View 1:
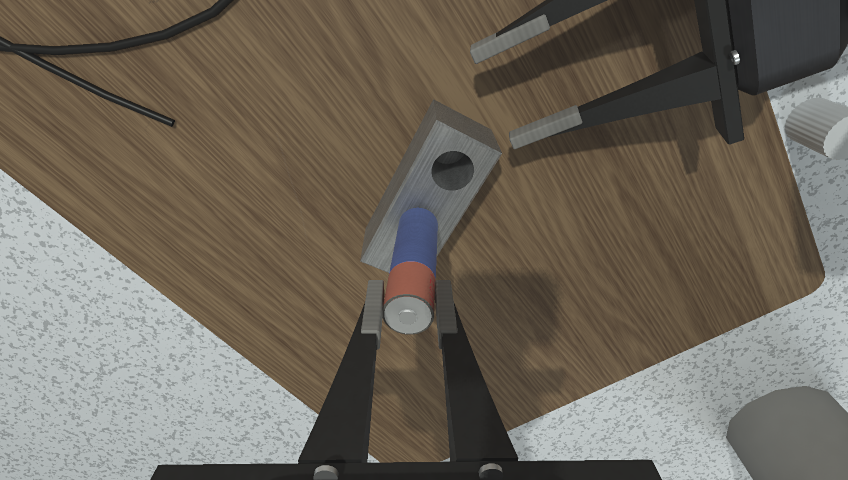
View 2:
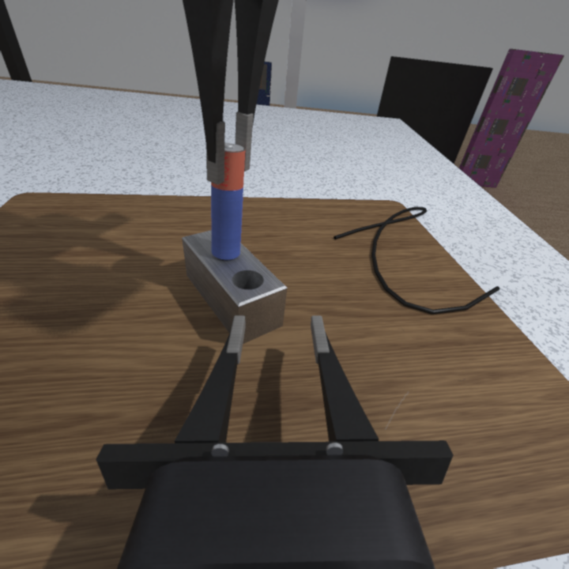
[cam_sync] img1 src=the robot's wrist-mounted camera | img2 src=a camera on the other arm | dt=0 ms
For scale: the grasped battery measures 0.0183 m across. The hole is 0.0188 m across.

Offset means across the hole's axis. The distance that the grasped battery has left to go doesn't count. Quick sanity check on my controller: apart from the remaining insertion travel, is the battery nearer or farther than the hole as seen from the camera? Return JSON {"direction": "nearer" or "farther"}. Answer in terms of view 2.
{"direction": "farther"}
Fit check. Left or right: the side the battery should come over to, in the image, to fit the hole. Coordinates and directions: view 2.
Right
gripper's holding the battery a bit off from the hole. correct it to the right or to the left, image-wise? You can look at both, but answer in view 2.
to the right
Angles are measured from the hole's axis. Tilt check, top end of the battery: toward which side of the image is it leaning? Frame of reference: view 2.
Right
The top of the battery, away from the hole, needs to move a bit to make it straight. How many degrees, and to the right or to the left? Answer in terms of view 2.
3° to the left
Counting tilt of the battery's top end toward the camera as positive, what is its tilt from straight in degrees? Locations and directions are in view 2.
-3°
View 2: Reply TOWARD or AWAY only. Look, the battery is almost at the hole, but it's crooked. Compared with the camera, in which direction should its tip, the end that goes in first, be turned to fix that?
AWAY
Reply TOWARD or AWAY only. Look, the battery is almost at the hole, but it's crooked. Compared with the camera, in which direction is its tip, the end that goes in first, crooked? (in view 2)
TOWARD
